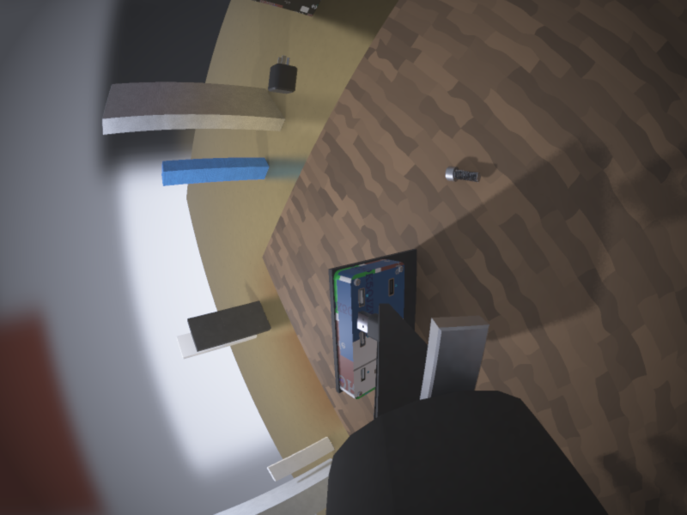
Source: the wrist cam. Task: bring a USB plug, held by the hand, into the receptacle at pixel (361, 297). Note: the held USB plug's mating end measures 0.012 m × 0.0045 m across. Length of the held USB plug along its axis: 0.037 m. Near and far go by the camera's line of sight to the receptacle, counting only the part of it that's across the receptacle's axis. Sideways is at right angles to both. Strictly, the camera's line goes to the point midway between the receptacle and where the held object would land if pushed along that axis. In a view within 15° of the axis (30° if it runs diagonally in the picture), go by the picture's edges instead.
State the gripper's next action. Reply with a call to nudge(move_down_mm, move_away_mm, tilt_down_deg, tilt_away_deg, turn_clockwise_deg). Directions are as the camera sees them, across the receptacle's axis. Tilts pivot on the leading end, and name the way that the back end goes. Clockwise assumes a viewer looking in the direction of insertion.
nudge(-14.5, 2.1, -2, 2, -3)
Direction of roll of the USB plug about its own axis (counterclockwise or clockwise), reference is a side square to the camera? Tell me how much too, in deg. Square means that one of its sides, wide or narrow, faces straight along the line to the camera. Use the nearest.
33° counterclockwise
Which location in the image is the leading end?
(360, 319)
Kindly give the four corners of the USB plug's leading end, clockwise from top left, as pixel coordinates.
(357, 312), (362, 310), (362, 326), (357, 328)
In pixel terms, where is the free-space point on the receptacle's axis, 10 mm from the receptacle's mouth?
(371, 300)
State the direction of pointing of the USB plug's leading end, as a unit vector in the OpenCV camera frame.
[-0.61, -0.15, 0.78]
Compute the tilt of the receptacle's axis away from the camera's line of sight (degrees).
47
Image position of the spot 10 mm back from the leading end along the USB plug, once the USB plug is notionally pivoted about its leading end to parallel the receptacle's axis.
(370, 323)
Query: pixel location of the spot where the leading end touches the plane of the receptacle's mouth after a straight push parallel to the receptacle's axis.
(352, 316)
